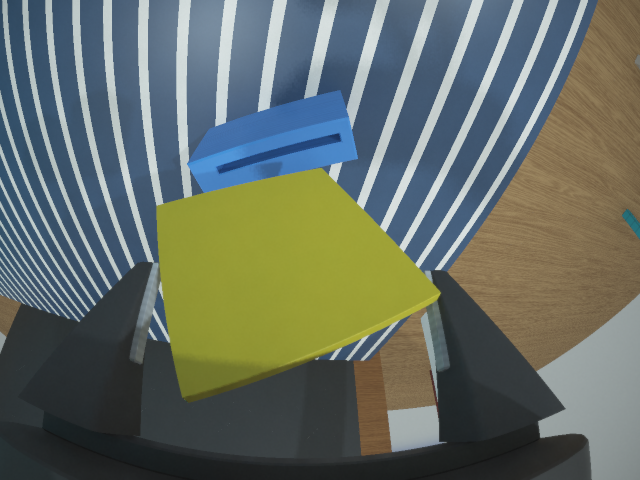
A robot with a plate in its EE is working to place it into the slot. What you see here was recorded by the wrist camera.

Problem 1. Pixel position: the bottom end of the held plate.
(242, 187)
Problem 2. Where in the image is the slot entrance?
(275, 153)
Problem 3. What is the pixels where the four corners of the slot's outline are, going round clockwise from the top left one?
(215, 167), (339, 133), (341, 142), (219, 174)
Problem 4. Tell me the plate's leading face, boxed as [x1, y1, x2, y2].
[156, 167, 321, 213]
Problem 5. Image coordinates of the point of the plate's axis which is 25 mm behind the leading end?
(262, 226)
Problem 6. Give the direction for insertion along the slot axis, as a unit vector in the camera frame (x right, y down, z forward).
[-0.03, -0.72, 0.69]
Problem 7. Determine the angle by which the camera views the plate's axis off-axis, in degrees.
33
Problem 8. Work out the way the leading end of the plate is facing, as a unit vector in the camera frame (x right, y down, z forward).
[-0.45, -0.62, 0.65]
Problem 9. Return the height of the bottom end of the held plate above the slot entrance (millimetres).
42.2
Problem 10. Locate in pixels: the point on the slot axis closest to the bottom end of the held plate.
(265, 206)
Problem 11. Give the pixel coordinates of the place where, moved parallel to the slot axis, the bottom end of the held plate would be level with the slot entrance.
(258, 137)
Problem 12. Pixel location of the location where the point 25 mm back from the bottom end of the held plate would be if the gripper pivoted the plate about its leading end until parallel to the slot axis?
(229, 234)
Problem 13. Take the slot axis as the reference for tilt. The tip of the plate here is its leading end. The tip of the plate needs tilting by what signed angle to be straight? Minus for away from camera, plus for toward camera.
+10°
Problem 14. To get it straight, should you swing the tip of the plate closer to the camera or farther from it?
closer
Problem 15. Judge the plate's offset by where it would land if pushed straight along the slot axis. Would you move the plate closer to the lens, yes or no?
No
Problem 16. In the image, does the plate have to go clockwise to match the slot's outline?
No.
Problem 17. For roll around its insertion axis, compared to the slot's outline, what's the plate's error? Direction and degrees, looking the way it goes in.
Clockwise 19°
